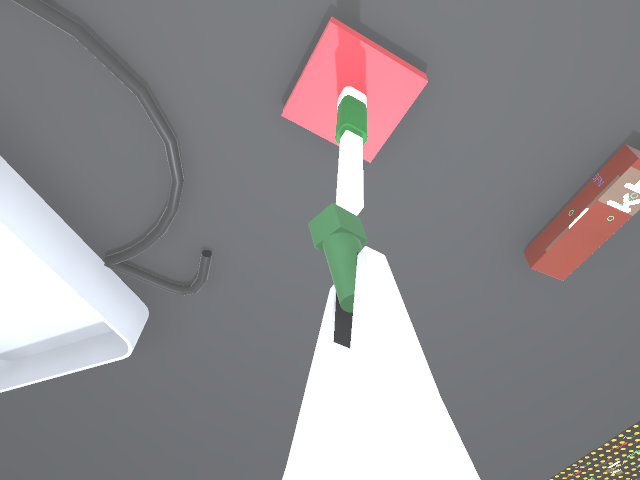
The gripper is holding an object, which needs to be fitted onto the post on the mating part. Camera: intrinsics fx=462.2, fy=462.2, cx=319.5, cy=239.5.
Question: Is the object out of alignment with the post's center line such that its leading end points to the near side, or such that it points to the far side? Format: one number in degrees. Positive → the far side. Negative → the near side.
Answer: -14

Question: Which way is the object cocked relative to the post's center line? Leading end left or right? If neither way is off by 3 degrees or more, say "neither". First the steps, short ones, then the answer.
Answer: Leading end at (334, 220)
20 mm back along its center line: (350, 272)
If it were straight, that would be at (331, 262)
The difference has a component of 20.0 px right
At about 3.54 px/mm, that's 20.0 / 3.54 = 5.6 mm
Its back end leans asin(5.6 / 20) = 16° that way, so its leading end points left
Final answer: Left

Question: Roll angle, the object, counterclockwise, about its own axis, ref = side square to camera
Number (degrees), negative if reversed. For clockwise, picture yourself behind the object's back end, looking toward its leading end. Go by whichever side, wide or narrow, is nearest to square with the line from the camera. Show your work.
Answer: Across its leading end, its midline runs from (321, 229) to (346, 209)
Square to the camera, that would run from (317, 225) to (350, 214)
So it's rolled about 31° counterclockwise
Final answer: 31

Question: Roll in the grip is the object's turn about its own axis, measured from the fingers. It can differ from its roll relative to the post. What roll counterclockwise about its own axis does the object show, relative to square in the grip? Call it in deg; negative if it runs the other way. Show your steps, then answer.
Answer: Across its leading end, its midline runs from (321, 229) to (346, 209)
Square in the fingers, that would run from (325, 231) to (343, 208)
So it's rolled about 16° clockwise
Final answer: -16

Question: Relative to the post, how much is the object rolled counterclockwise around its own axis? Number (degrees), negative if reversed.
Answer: -16

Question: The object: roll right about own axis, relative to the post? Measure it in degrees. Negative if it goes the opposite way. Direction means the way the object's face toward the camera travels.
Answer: 16

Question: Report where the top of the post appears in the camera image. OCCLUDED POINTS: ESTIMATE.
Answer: (349, 208)

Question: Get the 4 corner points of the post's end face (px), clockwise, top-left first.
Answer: (344, 199), (360, 208), (354, 216), (338, 208)

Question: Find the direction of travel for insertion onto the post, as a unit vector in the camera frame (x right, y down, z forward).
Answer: [0.06, -0.63, 0.78]

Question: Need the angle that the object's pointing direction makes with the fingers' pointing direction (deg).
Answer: 21

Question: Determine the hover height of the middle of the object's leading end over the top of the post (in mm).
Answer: 6.2

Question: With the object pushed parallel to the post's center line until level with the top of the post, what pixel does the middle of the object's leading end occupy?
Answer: (334, 208)
